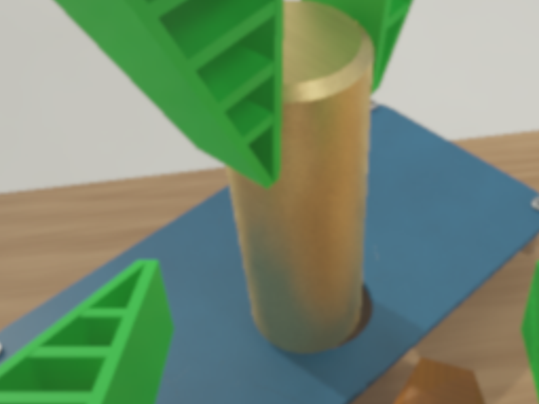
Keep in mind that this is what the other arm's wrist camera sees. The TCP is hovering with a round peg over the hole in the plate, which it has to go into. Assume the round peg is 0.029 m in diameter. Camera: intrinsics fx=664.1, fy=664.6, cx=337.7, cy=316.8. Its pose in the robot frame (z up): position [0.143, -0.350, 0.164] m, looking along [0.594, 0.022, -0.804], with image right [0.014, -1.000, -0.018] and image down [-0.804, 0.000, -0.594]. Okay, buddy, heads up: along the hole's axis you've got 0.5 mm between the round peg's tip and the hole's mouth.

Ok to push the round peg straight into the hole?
No. Move the round peg 0.33 cm to the right and 0.25 cm further from the camera. Then guide it straight in.

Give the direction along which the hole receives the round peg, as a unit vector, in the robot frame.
[0.00, 0.00, -1.00]

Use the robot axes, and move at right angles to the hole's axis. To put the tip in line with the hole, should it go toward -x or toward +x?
+x

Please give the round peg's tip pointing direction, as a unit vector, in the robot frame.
[0.02, 0.02, -1.00]

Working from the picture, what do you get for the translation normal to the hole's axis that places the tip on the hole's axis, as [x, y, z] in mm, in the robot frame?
[2.8, -3.1, 0.0]
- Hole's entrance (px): [318, 304]
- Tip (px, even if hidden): [307, 311]
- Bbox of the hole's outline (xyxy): [264, 263, 373, 349]
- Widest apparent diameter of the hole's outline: 109 px
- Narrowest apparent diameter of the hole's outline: 86 px
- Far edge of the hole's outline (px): [315, 263]
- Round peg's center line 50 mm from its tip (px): [298, 173]
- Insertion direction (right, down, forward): [0.02, 0.59, 0.80]
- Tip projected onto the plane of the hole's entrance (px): [307, 313]
